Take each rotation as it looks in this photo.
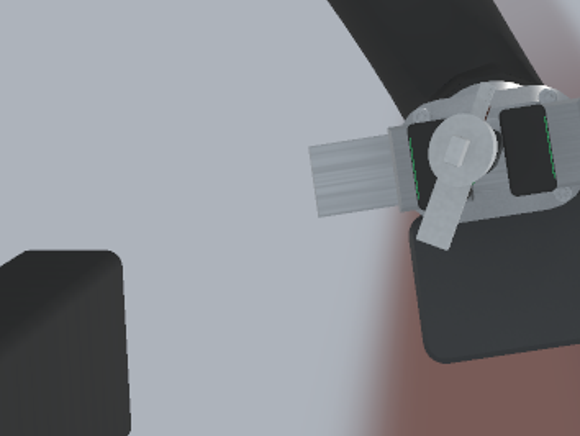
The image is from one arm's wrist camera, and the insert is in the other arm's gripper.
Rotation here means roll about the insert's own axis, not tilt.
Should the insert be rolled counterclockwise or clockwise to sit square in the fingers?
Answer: Counterclockwise
